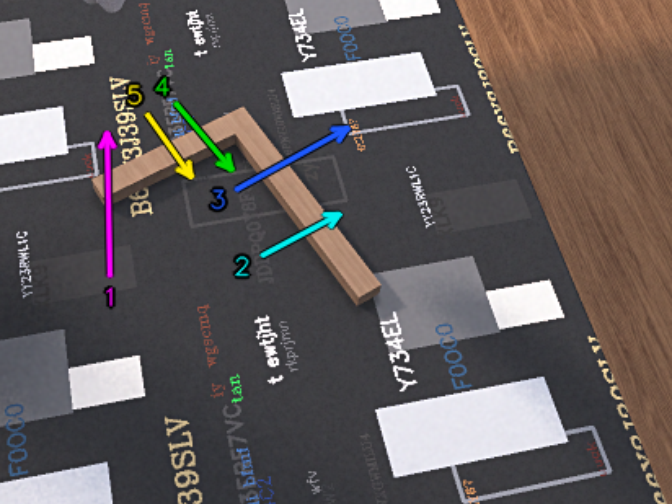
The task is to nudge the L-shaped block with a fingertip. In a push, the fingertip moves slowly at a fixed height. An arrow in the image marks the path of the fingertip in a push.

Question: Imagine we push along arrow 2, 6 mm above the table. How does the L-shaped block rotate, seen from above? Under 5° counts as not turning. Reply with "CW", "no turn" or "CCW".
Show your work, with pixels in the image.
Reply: The push goes from (262, 255) to (339, 214).
In the image, it goes mostly right.
The center of mass is at (246, 185).
The push's line passes below the center of mass.
Pushing right, below the center of mass, turns it counterclockwise.
Answer: CCW
